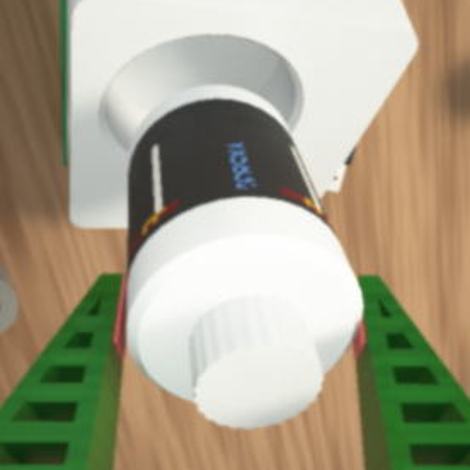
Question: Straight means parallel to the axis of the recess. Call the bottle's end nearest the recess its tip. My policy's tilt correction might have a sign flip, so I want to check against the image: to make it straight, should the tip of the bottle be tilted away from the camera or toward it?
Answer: The tip should be tilted toward the camera.
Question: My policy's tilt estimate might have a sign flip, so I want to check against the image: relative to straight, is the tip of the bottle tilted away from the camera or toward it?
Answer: The tip is tilted away from the camera.
